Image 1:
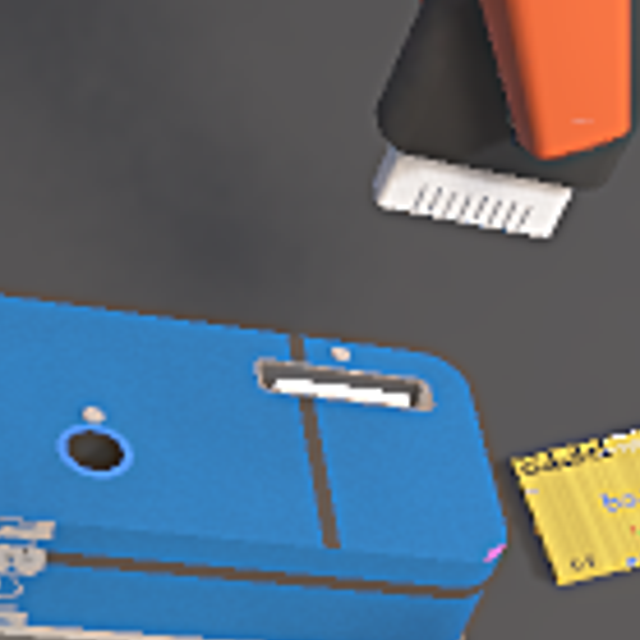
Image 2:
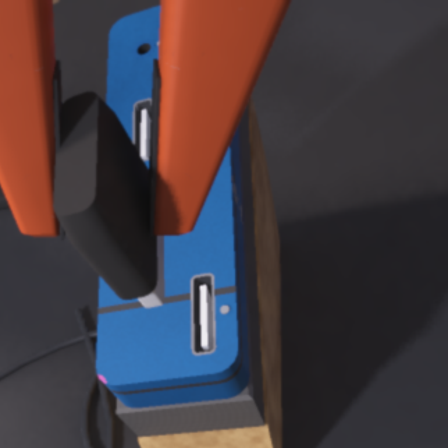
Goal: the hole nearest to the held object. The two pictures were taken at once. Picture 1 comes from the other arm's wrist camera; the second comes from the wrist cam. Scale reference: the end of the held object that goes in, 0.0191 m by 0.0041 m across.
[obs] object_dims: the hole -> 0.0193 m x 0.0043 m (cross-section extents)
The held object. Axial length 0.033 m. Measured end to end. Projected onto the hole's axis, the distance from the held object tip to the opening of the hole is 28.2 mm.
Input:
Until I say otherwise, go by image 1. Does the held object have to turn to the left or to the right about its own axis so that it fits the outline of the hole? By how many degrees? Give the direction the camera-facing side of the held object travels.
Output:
0 degrees
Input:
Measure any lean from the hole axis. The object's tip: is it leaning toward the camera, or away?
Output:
away
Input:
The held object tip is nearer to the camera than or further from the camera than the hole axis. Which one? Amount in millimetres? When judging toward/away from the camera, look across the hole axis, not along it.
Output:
1.4 mm nearer
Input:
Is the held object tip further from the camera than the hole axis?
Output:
no
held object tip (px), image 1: (461, 210)
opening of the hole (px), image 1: (345, 385)
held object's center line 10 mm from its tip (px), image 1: (497, 138)
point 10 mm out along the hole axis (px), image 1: (372, 318)
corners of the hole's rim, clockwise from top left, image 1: (259, 361), (424, 383), (430, 408), (263, 387)
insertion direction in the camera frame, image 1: [-0.35, 0.73, 0.58]
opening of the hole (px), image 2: (203, 313)
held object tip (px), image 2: (154, 262)
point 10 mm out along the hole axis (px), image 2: (192, 291)
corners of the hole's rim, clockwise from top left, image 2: (193, 278), (211, 274), (213, 350), (194, 353)
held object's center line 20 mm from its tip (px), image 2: (111, 202)
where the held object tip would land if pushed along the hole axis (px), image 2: (190, 329)
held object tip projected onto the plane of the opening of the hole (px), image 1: (380, 407)
